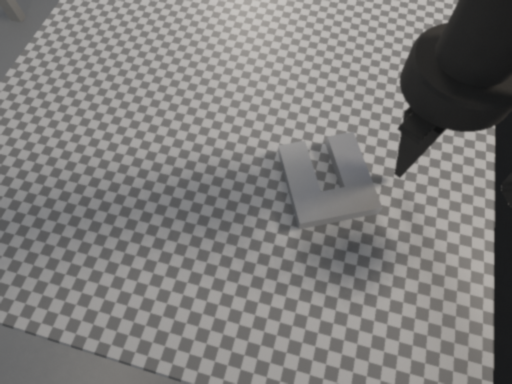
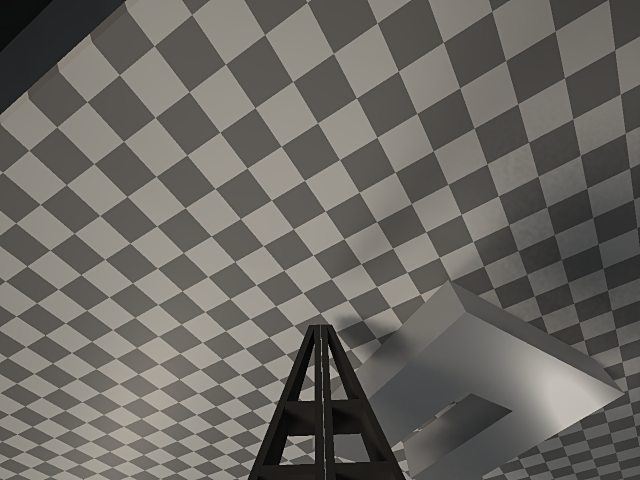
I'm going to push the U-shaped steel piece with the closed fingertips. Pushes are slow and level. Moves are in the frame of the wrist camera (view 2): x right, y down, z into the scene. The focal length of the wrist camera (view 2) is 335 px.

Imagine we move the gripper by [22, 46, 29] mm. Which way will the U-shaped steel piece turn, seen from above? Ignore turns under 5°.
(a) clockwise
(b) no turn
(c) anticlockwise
c

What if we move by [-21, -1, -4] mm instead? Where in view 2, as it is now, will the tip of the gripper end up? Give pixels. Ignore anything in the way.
[253, 332]

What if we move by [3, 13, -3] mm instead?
[329, 376]
